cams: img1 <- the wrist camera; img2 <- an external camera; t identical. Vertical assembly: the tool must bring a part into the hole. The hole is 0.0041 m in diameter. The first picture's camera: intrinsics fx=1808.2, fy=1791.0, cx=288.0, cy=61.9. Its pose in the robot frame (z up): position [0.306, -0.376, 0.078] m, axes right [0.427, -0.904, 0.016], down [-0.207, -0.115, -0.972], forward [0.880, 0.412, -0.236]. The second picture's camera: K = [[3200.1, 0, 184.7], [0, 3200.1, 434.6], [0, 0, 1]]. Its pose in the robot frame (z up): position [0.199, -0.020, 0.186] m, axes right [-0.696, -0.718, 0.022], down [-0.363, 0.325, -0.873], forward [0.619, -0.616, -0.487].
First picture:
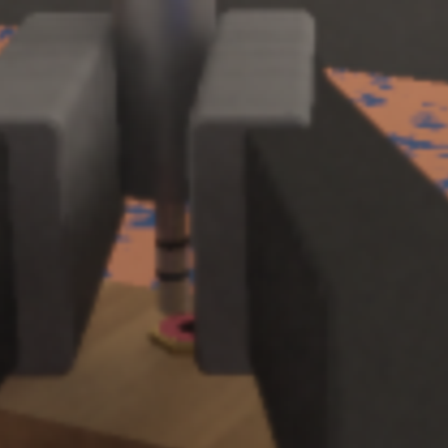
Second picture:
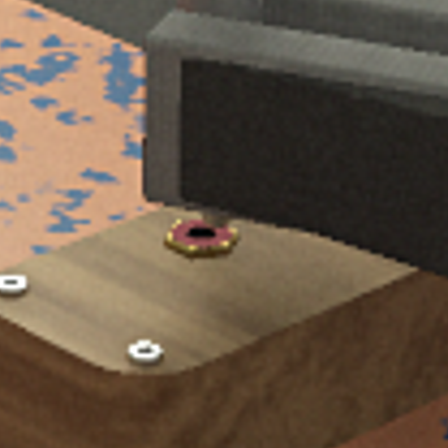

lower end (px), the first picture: (174, 313)
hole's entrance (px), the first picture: (195, 327)
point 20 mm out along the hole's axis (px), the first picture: (196, 151)
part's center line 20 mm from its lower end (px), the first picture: (168, 133)
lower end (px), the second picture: (216, 224)
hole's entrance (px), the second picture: (201, 233)
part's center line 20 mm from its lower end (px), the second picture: (218, 84)
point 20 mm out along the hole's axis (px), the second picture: (205, 93)
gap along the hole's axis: 2.7 mm
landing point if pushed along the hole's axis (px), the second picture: (215, 243)
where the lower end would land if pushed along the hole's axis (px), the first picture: (174, 337)
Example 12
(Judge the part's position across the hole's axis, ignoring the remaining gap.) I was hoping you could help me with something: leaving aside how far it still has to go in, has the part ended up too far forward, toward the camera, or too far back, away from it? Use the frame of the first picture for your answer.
forward
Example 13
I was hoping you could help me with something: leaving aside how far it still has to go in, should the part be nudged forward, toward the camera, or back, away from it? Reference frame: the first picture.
back
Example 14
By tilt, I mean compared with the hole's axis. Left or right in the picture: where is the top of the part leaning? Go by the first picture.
Left
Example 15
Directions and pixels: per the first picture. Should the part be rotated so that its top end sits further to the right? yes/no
yes
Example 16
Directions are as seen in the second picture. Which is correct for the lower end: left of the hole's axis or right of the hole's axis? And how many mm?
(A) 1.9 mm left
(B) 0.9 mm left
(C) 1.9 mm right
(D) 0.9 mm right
C
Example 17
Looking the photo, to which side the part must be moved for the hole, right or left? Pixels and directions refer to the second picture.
Left
